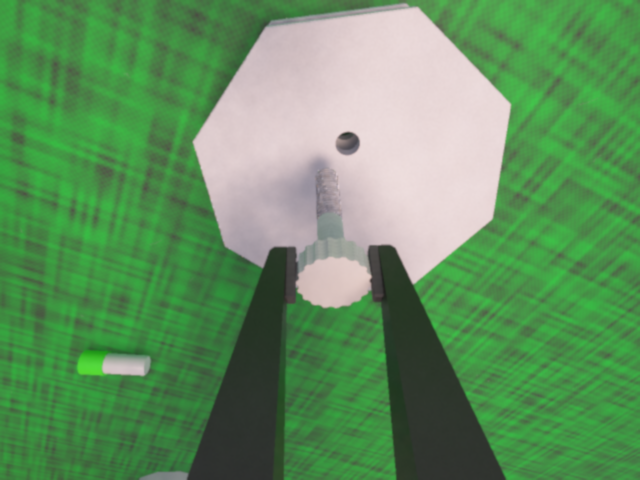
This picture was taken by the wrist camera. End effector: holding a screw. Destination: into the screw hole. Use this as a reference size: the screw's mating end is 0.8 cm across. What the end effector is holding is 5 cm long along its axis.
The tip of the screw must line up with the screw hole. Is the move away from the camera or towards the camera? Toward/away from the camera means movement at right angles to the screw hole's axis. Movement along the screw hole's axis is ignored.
towards
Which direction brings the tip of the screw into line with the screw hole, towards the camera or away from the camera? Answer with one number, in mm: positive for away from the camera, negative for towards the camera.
-5.4
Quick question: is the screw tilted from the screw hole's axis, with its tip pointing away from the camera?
no
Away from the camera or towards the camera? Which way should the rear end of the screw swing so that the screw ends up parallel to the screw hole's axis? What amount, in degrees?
towards, 7.1 degrees
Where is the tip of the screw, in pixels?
[326, 176]
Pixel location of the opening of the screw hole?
[347, 143]
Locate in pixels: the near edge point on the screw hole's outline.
[346, 131]
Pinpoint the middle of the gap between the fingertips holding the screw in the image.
[332, 248]
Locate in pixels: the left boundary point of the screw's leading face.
[315, 178]
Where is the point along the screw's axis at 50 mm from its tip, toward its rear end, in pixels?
[333, 283]
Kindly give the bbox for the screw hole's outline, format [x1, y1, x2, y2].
[335, 131, 360, 155]
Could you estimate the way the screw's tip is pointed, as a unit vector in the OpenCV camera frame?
[-0.02, -0.66, 0.75]
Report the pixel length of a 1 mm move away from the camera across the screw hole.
2.6
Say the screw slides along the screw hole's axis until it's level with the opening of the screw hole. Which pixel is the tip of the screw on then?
[325, 160]
